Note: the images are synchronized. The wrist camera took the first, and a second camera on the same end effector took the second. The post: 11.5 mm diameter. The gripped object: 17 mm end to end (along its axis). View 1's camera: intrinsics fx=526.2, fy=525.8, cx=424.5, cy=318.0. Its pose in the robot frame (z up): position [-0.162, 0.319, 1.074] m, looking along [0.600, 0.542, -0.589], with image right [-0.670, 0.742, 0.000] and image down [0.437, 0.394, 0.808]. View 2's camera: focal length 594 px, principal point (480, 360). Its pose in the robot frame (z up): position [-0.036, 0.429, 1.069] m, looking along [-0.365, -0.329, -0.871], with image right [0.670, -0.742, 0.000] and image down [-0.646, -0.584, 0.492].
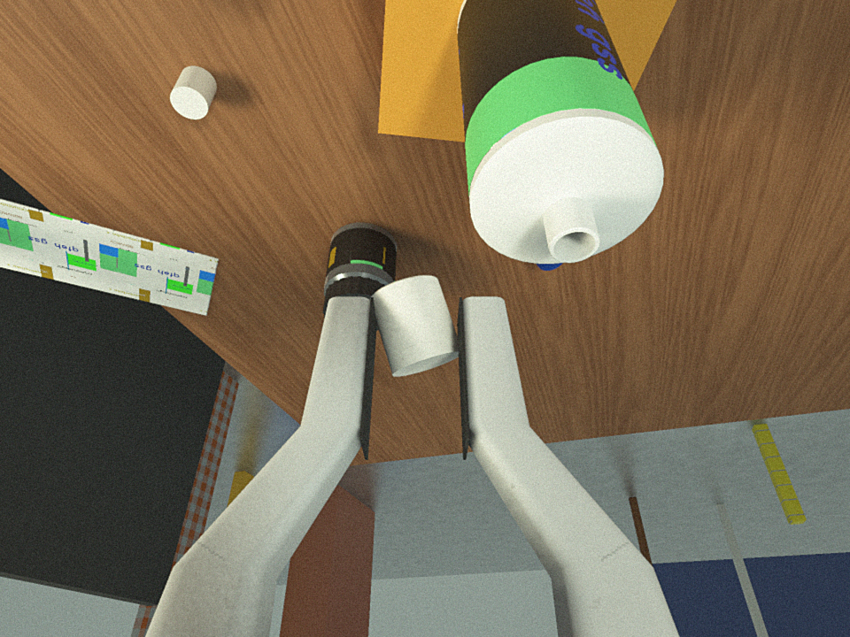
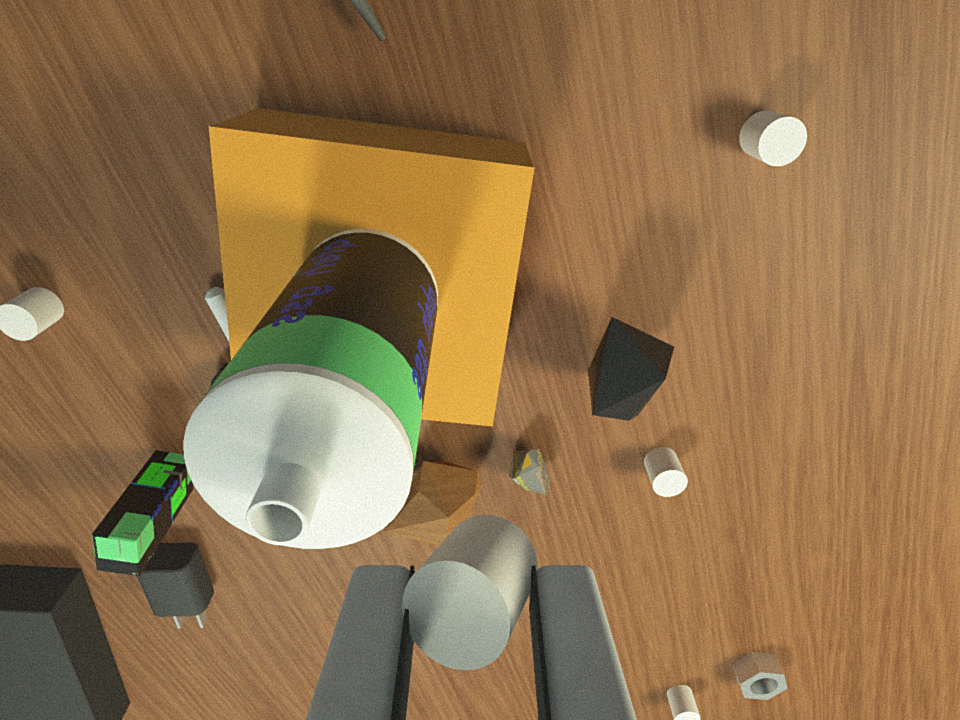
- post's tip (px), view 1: (574, 246)
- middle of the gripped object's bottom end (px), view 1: (403, 289)
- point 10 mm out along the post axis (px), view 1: (582, 279)
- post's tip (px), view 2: (276, 523)
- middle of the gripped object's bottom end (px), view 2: (491, 560)
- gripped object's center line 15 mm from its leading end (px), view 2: (460, 606)
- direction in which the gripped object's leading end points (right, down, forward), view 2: [0.31, -0.12, 0.94]
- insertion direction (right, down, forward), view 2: [0.00, -0.49, 0.87]
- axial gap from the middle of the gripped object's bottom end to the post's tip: 10.8 mm
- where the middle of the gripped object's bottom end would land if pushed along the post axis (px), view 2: (490, 513)
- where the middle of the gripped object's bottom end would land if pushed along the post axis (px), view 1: (404, 254)

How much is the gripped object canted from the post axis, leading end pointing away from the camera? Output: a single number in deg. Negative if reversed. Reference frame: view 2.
18

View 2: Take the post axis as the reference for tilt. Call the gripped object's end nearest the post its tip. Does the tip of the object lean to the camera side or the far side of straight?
It leans to the far side, by 18°.

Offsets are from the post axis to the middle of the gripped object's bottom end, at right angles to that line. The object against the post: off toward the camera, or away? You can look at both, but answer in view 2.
toward the camera

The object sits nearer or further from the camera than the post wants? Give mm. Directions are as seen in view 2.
Nearer, 11.0 mm.

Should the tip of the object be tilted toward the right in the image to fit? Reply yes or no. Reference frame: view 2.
no

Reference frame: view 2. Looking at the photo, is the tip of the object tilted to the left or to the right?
To the right.

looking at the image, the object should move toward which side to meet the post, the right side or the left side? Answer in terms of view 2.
the left side
